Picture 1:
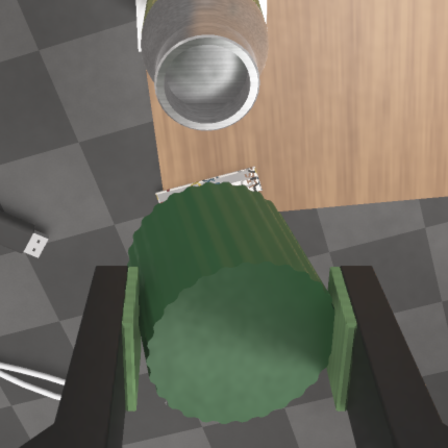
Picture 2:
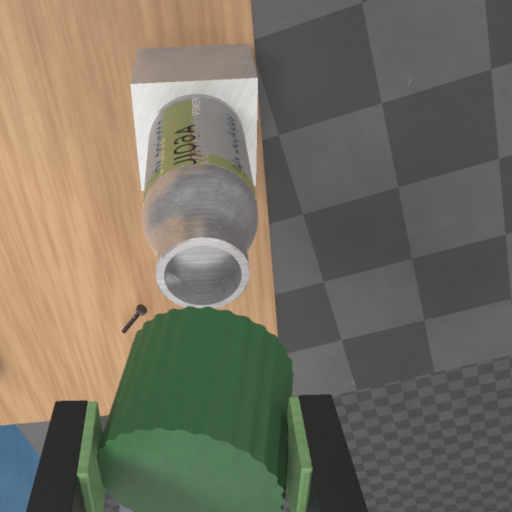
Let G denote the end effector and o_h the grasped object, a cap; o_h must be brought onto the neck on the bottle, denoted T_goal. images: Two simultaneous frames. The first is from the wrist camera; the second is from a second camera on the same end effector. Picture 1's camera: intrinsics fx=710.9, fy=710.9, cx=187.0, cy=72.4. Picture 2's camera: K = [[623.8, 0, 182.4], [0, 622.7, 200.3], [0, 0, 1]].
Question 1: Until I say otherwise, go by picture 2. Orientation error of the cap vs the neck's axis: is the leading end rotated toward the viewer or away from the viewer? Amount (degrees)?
3 deg toward

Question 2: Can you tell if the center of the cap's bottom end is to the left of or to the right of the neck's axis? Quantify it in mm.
1 mm right

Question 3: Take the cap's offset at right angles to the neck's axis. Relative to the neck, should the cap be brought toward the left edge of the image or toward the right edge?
It should be brought toward the left edge.

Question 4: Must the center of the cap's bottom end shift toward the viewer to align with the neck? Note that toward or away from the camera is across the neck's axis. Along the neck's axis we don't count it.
no

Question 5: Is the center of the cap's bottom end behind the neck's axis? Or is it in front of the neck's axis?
in front
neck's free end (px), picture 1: (207, 85)
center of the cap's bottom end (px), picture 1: (209, 254)
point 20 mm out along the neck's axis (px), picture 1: (209, 116)
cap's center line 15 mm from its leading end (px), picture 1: (225, 296)
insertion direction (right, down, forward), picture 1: [0.00, -0.40, 0.92]
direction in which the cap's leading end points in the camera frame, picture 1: [-0.20, -0.34, 0.92]
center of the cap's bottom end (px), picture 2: (211, 363)
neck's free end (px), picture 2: (202, 276)
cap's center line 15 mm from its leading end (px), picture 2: (200, 419)
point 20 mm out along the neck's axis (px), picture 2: (204, 321)
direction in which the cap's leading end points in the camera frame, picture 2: [0.19, -0.59, 0.78]
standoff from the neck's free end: 53 mm
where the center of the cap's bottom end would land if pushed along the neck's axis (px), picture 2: (203, 229)
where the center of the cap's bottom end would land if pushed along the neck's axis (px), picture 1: (204, 142)
